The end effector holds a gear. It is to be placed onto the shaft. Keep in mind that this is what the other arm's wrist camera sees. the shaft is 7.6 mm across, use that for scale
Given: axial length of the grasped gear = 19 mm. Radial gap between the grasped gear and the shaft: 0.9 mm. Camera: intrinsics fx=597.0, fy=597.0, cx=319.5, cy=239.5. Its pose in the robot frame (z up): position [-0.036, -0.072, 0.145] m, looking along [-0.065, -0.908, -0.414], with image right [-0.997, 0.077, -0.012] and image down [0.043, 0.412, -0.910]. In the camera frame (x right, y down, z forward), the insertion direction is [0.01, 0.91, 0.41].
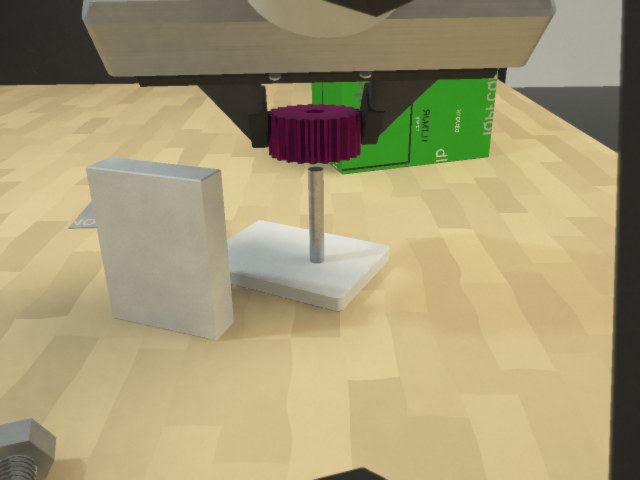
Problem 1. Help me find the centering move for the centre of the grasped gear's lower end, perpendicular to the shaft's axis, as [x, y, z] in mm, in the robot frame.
[-0.4, -2.1, 0.0]
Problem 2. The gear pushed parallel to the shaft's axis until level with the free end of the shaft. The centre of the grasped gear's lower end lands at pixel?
(315, 170)
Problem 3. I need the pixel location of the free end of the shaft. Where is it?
(315, 169)
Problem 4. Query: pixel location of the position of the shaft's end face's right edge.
(323, 168)
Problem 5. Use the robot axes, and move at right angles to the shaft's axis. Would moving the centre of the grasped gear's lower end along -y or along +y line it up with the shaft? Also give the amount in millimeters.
-y, 2.1 mm
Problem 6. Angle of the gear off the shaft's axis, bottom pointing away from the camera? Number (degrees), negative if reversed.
-3
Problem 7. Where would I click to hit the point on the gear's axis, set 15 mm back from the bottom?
(314, 120)
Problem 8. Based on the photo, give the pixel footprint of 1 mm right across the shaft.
2.1
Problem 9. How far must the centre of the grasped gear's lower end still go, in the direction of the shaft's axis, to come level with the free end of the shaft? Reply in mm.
8.6 mm
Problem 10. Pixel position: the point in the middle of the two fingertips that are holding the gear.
(314, 132)
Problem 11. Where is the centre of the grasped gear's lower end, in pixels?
(314, 152)
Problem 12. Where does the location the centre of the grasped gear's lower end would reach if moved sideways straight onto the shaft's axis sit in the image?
(315, 151)
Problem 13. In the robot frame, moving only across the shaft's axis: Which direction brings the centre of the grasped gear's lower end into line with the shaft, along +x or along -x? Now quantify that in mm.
-x, 0.4 mm
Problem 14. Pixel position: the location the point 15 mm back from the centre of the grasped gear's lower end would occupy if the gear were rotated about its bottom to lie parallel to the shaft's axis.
(314, 121)
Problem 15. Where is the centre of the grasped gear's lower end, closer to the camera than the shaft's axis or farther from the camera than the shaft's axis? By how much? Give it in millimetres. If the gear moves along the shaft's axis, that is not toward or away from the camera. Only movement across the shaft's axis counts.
closer, 2.1 mm
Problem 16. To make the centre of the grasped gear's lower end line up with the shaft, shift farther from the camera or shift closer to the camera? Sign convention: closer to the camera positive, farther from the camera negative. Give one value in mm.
-2.1
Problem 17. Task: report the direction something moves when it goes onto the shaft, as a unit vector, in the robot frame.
[0.00, 0.00, -1.00]
